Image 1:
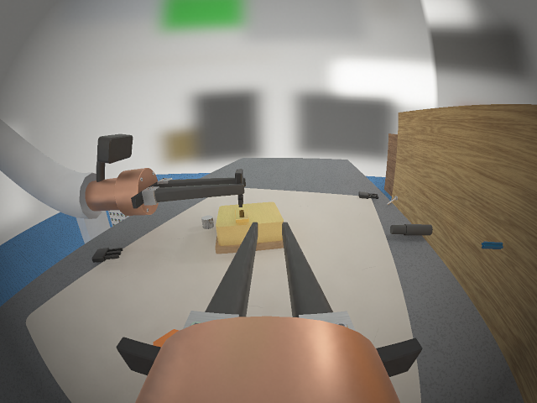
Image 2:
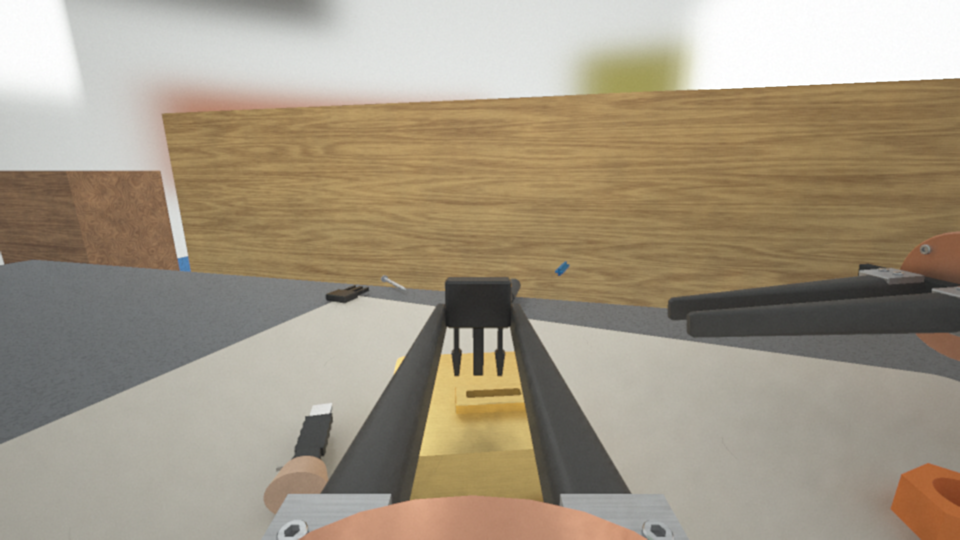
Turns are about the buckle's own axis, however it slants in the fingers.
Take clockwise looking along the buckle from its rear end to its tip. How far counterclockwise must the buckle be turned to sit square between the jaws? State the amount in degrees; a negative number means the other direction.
0.0
